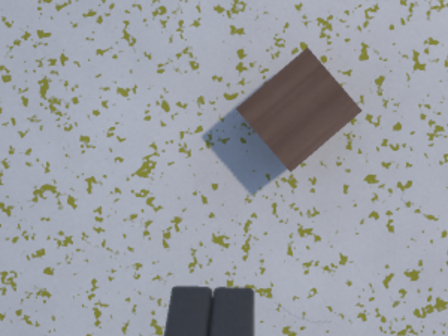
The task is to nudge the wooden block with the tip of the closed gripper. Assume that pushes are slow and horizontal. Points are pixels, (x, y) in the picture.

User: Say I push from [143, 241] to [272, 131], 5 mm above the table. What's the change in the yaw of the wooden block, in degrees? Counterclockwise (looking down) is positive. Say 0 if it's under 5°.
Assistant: 0
